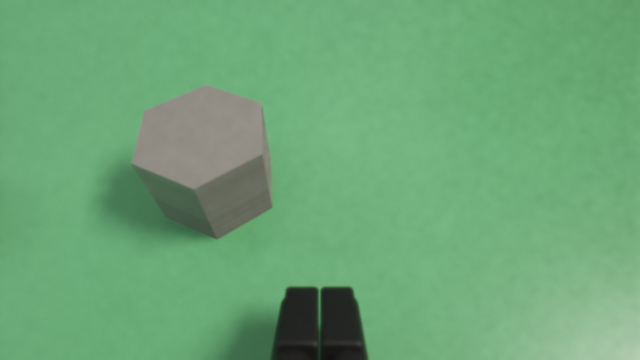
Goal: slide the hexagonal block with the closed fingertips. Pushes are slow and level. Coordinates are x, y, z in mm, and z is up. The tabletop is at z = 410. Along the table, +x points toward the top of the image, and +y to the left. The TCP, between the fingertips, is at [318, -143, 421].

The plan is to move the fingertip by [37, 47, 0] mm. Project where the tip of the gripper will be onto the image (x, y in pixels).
[173, 200]

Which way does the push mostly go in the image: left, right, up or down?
left

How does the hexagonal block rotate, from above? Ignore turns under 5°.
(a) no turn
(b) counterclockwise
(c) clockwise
c
